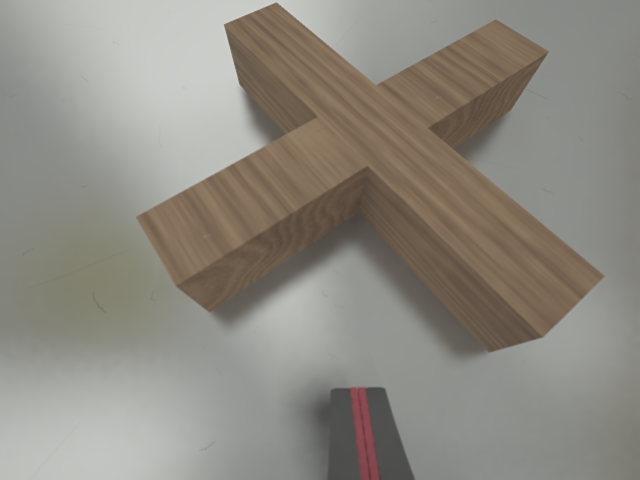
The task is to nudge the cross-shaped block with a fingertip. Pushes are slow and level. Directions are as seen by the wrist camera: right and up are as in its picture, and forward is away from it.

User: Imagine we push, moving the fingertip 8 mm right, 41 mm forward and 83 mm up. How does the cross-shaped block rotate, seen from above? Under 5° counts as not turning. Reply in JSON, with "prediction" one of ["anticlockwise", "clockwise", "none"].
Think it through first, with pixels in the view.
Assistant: The push goes from (357, 393) to (365, 140).
In the view, it goes mostly up.
The center of mass is at (366, 151).
The push's line passes through the center of mass.
Pushing up, through the center of mass, slides it with almost no turn.
Answer: {"prediction": "none"}
